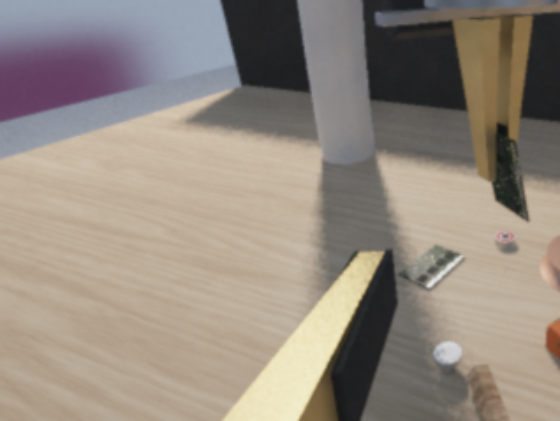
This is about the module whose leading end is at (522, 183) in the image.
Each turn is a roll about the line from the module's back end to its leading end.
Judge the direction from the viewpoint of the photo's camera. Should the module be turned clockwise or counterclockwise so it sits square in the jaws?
Clockwise
